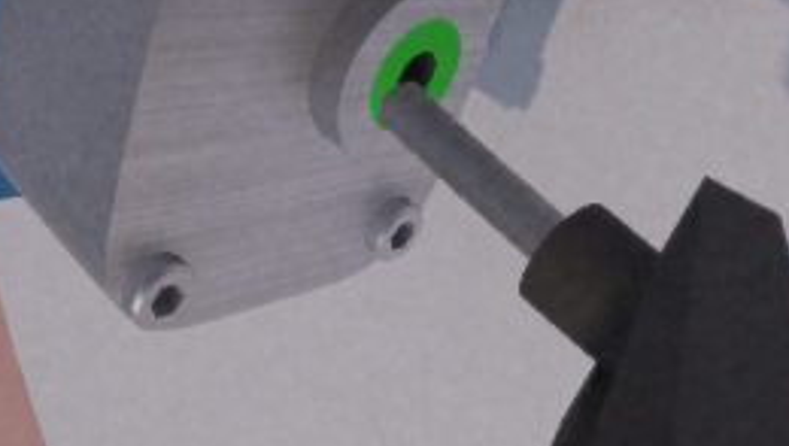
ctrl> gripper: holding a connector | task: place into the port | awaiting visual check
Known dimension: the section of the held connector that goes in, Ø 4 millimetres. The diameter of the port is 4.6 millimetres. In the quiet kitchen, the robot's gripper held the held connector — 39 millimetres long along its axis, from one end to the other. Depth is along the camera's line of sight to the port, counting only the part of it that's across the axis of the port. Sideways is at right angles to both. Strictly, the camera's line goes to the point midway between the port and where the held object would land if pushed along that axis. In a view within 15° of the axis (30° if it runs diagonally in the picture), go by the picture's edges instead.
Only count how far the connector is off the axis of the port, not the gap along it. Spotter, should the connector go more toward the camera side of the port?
No
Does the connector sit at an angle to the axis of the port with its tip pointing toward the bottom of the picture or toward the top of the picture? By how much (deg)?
up, 6°
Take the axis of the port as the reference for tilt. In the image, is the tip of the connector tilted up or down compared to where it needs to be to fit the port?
up
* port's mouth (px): (416, 75)
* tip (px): (394, 99)
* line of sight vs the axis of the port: 57°
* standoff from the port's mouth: 3.7 mm
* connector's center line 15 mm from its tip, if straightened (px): (544, 205)
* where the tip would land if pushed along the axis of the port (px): (362, 75)
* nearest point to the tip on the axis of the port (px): (448, 98)
